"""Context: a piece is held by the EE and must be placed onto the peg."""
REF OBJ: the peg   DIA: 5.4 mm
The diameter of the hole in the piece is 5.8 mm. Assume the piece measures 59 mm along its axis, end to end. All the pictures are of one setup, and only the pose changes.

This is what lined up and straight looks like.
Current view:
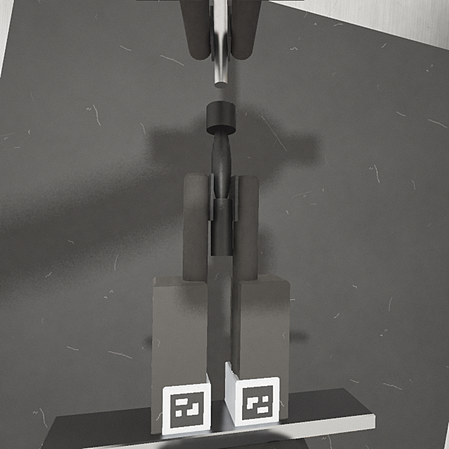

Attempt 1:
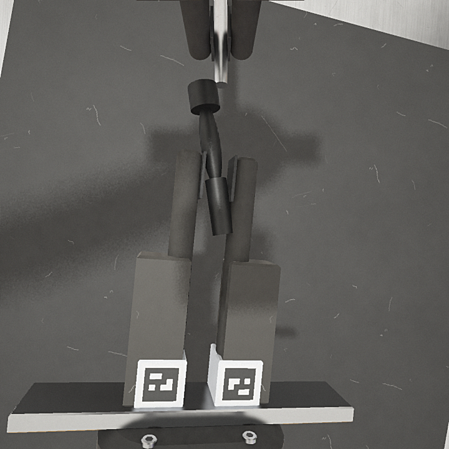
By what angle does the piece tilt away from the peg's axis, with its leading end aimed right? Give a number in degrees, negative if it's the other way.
-8
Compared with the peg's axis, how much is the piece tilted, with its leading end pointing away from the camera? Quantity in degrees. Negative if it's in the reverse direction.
-3
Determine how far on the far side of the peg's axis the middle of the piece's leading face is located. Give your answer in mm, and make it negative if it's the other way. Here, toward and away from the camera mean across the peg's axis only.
-2
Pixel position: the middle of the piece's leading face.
(202, 85)
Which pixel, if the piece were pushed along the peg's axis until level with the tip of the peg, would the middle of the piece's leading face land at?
(202, 82)
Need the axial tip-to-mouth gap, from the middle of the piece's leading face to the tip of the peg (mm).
1

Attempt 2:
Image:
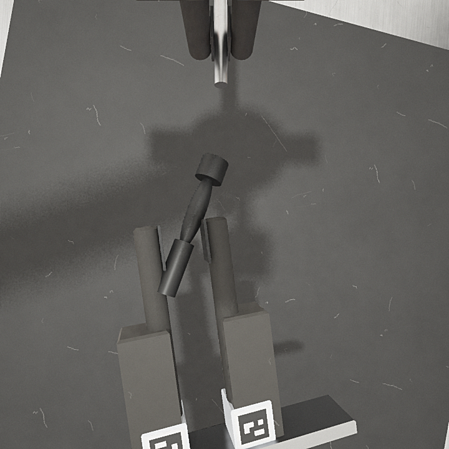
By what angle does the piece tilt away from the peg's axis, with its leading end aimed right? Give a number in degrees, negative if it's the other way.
20
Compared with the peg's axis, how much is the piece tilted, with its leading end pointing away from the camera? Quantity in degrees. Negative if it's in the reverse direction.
6
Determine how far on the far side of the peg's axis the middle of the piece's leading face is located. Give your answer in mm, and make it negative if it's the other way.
10
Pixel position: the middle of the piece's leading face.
(215, 159)
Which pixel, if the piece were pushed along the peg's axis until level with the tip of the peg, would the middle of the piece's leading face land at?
(215, 97)
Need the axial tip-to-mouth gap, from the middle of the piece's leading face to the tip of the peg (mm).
28

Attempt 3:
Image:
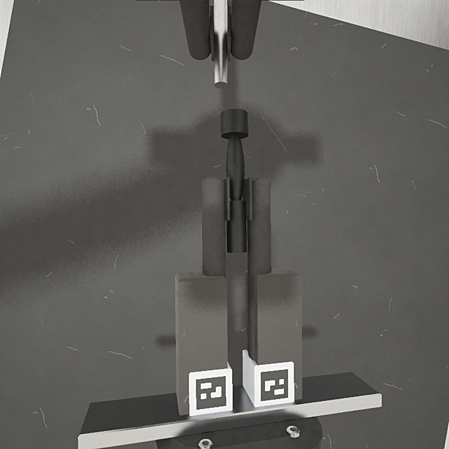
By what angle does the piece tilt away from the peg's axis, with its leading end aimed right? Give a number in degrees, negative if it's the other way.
-1
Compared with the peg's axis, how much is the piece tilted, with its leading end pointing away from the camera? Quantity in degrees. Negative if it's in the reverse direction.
-4
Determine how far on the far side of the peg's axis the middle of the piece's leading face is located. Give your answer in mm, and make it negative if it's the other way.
9
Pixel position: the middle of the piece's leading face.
(234, 113)
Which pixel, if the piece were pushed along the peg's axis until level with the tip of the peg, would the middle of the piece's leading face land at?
(234, 95)
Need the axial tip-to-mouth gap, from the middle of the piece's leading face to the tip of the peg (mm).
8

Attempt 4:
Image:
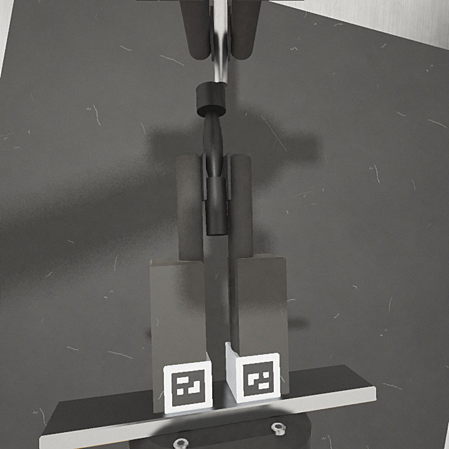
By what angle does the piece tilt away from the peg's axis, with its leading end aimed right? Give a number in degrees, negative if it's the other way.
-3
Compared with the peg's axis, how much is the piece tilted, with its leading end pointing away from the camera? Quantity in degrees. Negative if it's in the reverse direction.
2
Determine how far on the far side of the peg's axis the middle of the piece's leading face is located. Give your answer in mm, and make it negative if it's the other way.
1
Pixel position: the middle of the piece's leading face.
(210, 89)
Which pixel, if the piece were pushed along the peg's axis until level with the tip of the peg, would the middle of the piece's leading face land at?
(210, 86)
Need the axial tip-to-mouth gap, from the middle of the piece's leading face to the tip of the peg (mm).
1

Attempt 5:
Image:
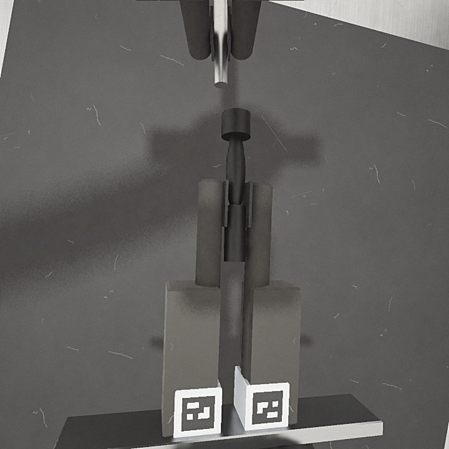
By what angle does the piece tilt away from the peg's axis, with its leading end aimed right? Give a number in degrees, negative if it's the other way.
1
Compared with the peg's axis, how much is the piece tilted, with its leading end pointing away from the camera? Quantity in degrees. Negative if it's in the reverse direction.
0
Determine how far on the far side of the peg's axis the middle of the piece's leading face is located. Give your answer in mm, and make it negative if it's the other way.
2
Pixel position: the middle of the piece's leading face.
(236, 113)
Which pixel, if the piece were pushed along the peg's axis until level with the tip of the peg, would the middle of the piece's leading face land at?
(236, 86)
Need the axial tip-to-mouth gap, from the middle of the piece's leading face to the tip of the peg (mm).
11

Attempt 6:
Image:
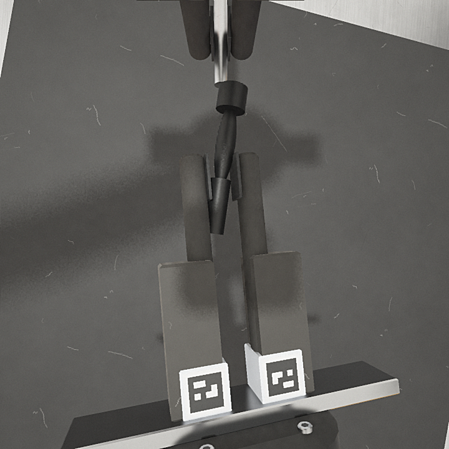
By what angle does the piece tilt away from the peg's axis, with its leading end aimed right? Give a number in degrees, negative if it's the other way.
8
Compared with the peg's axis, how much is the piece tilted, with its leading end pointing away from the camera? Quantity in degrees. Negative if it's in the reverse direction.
-4
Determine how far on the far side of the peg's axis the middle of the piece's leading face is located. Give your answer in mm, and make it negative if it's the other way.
0
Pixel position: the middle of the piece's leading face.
(233, 86)
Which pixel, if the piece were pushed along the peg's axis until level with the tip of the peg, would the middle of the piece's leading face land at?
(233, 84)
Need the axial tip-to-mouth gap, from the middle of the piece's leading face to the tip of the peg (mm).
1

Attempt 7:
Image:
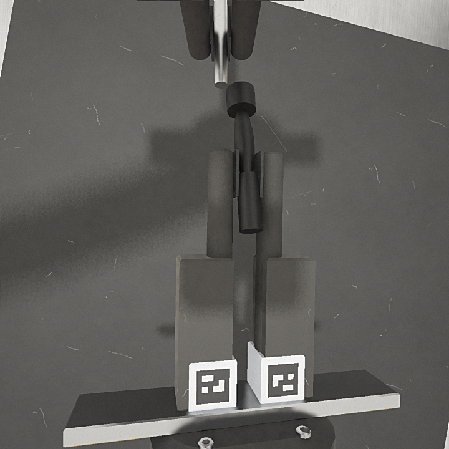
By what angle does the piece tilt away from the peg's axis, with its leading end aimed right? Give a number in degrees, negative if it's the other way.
-3
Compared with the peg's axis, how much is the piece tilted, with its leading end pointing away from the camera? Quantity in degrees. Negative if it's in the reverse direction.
9
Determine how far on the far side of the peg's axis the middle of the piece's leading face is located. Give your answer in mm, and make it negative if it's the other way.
2
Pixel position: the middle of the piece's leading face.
(240, 90)
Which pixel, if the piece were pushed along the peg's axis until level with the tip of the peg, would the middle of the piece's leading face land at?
(240, 87)
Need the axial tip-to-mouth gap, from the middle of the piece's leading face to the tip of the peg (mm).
1
